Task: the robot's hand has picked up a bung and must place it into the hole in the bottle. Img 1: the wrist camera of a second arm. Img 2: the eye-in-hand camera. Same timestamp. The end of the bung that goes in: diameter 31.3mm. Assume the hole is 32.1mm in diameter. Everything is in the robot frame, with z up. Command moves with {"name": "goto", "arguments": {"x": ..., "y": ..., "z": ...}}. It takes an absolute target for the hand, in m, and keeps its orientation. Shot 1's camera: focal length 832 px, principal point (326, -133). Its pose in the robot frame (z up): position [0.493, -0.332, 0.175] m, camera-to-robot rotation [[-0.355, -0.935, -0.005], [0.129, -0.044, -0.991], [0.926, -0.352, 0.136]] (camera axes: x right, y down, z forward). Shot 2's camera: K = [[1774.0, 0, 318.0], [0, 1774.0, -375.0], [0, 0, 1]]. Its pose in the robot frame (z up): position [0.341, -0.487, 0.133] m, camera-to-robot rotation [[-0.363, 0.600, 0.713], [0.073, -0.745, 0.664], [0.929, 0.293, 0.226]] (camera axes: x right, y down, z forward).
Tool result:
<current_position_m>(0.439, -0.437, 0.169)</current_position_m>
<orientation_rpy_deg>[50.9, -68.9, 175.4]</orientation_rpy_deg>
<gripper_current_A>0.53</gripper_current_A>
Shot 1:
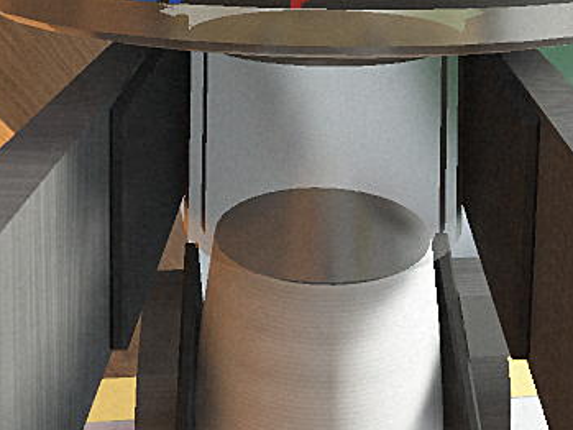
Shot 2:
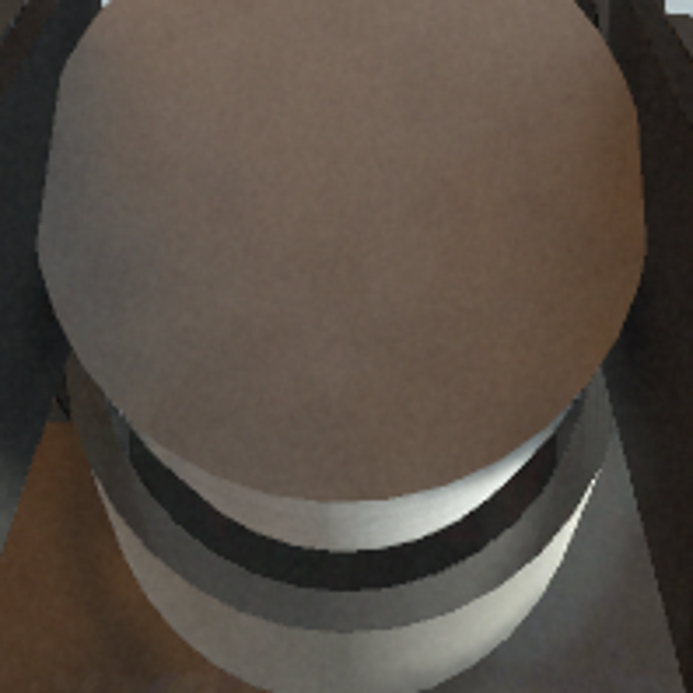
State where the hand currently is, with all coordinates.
(0.439, -0.437, 0.169)
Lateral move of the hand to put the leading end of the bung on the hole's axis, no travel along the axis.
{"name": "goto", "arguments": {"x": 0.439, "y": -0.437, "z": 0.169}}
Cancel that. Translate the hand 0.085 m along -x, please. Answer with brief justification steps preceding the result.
Now at (0.439, -0.437, 0.169)
Move by (-0.085, 0.000, 0.000)
x: 0.439 - 0.085 = 0.354
y: -0.437 + 0.000 = -0.437
z: 0.169 + 0.000 = 0.169
Answer: {"name": "goto", "arguments": {"x": 0.354, "y": -0.437, "z": 0.169}}
